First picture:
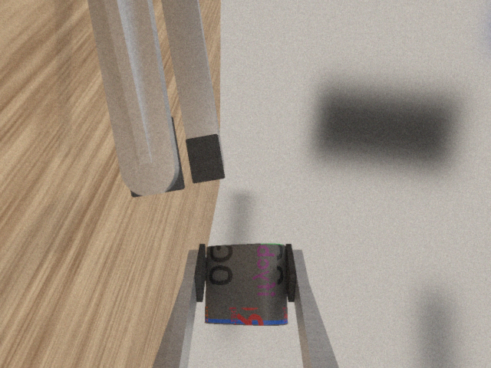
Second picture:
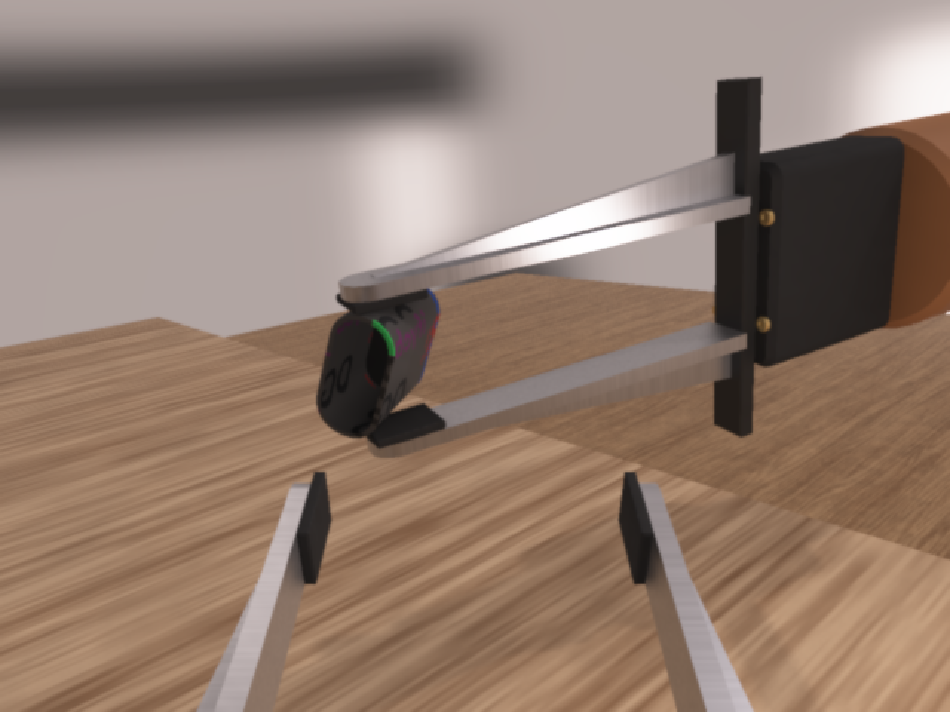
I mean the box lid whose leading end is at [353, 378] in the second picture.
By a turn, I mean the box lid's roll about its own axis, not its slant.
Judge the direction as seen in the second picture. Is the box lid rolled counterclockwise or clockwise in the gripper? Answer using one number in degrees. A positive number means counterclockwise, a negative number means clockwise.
-23.0
